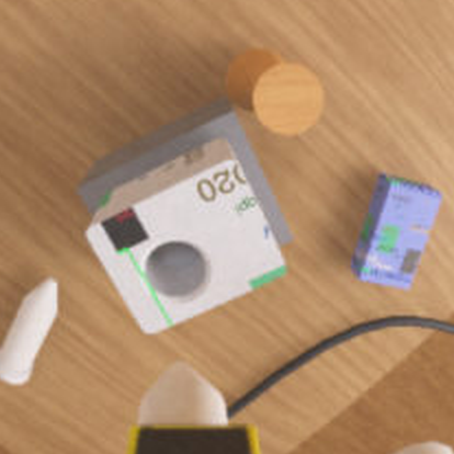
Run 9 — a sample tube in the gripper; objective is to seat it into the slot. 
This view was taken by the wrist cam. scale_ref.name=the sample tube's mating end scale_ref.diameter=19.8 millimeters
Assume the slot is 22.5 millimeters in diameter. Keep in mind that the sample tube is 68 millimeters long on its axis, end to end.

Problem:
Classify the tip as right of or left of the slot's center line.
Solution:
right
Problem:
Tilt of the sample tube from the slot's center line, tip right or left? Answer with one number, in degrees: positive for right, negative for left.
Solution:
-1
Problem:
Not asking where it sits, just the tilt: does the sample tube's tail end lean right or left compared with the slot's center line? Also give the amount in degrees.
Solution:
right, 1 degree
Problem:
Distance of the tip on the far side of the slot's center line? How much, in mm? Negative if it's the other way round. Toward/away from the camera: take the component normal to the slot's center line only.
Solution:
0
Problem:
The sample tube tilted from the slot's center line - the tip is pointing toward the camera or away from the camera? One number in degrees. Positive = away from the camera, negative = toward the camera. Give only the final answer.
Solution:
0
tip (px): (180, 368)
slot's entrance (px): (175, 271)
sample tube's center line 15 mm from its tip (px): (181, 404)
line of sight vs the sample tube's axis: 34 degrees
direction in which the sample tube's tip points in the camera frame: [-0.04, -0.34, 0.94]
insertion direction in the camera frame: [-0.02, -0.34, 0.94]
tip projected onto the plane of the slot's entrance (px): (181, 272)
